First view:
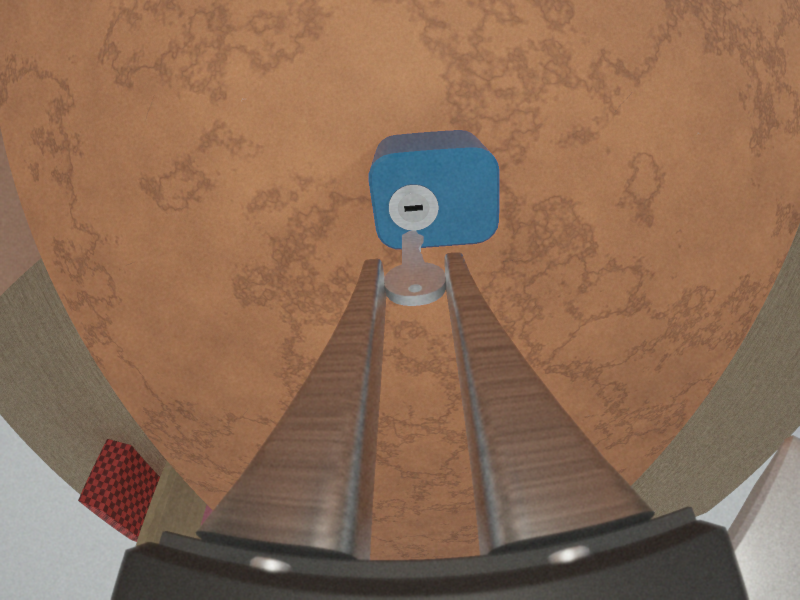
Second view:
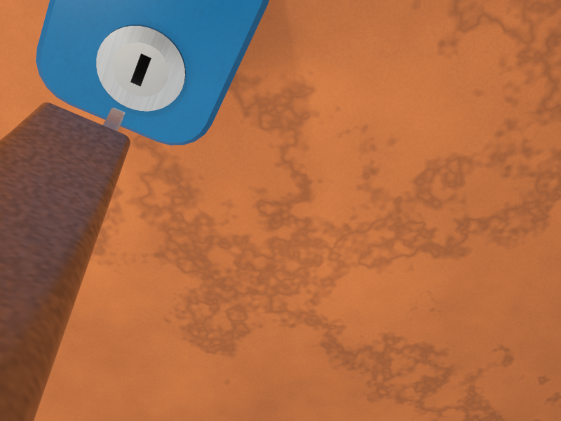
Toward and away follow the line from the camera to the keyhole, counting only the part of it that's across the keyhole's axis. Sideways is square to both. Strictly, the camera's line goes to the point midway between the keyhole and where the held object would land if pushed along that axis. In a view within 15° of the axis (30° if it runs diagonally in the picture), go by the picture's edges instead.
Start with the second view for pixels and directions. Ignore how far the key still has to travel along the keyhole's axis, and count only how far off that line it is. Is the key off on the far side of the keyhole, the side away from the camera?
Yes

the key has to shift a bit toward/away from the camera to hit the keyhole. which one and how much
toward, 0.7 mm
